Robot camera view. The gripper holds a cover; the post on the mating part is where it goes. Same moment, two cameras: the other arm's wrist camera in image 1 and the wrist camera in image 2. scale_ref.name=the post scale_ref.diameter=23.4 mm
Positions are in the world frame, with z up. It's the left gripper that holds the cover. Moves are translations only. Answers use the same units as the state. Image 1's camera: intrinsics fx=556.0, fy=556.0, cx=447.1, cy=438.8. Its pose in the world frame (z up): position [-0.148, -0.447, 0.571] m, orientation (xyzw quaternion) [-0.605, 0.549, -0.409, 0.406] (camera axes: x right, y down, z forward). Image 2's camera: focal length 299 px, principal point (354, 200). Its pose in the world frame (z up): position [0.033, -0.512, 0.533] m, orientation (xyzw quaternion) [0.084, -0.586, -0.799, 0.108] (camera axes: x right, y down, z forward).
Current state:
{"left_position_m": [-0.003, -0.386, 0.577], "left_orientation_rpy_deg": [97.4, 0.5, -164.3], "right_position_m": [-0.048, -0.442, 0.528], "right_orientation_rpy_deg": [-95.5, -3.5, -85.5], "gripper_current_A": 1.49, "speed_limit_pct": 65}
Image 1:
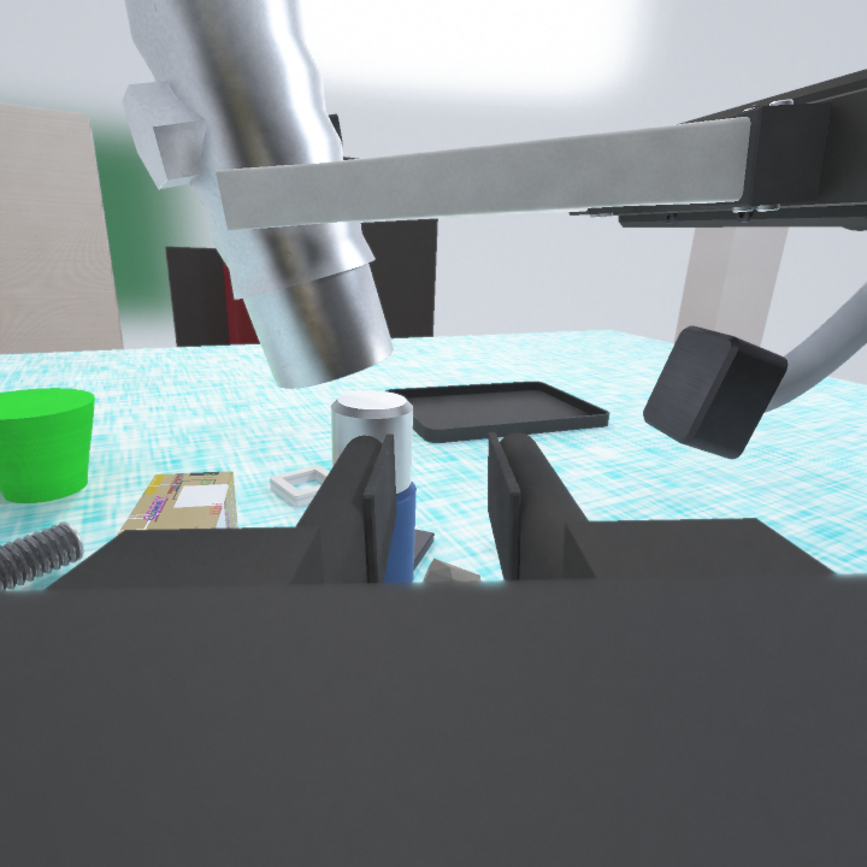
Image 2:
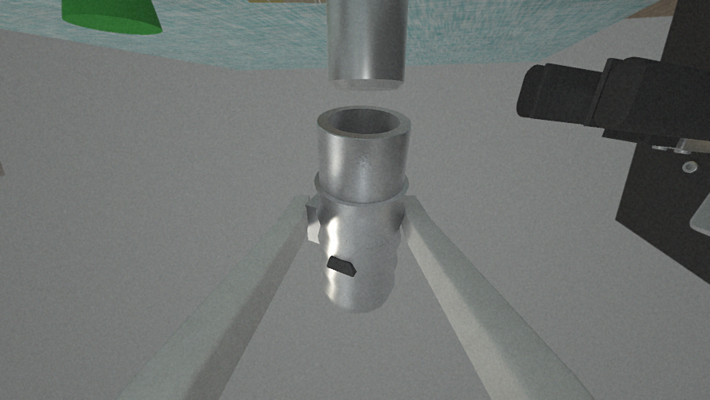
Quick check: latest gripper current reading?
1.49 A

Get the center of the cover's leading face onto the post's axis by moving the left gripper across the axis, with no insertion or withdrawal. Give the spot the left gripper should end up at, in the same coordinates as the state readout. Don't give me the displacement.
[0.000, -0.396, 0.577]
